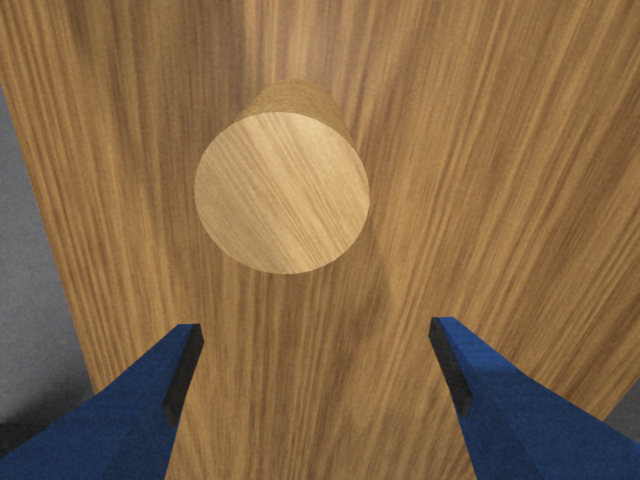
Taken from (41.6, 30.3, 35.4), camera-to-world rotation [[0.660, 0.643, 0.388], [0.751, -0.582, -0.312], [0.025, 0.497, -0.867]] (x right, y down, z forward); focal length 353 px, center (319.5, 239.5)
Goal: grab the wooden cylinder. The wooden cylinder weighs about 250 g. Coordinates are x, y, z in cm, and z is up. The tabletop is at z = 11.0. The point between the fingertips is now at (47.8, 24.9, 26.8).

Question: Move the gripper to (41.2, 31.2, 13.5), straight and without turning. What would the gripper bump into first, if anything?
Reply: The wooden cylinder
